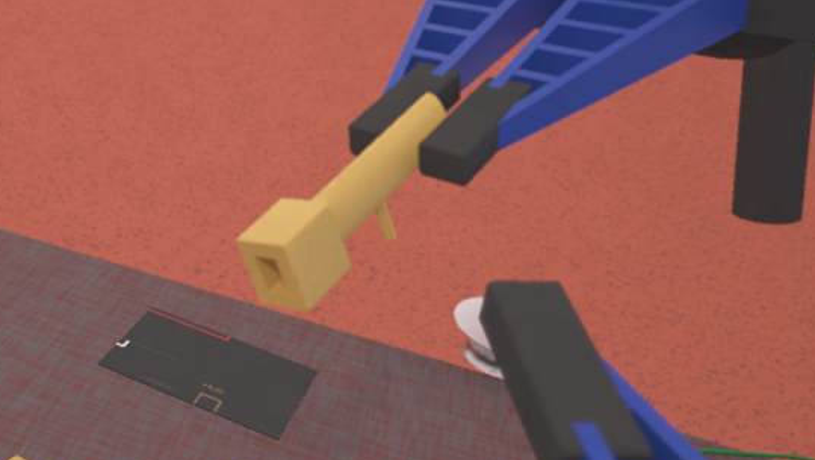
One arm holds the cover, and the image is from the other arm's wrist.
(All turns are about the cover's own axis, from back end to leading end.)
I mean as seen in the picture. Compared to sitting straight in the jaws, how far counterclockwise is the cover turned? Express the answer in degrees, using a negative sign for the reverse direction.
15
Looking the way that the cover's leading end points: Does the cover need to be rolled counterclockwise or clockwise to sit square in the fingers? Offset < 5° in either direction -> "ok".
Counterclockwise
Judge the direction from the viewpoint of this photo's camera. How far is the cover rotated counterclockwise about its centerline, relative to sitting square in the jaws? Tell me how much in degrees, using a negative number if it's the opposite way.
15
